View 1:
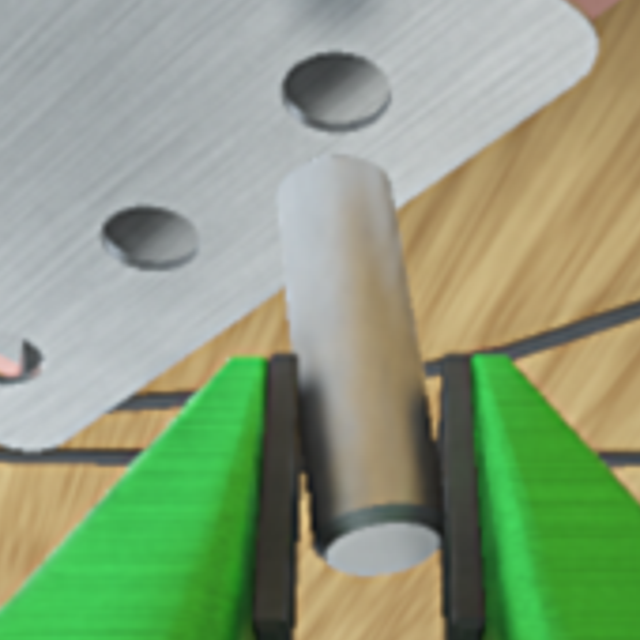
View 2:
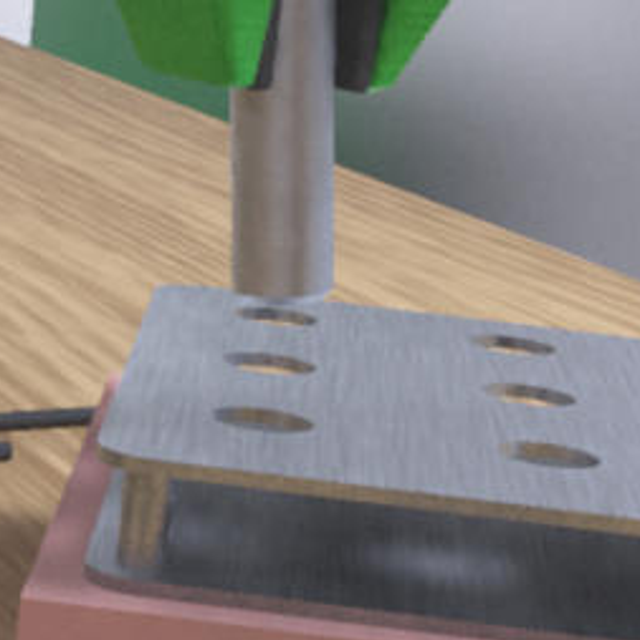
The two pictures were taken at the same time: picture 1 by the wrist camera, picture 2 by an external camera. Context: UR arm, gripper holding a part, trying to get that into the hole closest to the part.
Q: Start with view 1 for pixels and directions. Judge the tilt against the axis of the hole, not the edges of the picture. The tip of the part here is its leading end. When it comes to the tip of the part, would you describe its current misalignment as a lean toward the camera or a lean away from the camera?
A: Toward

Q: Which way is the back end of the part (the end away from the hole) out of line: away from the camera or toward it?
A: Away from the camera
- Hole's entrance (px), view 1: (336, 93)
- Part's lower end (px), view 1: (333, 185)
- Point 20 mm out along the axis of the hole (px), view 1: (331, 253)
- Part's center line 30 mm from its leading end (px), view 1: (375, 498)
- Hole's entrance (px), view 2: (262, 419)
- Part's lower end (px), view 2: (283, 297)
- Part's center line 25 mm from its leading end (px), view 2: (281, 40)
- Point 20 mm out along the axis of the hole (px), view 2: (287, 223)
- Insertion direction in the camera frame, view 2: [-0.10, 0.93, 0.35]
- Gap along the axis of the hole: 12.7 mm
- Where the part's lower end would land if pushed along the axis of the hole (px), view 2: (266, 421)
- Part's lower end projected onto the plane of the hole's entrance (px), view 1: (336, 87)
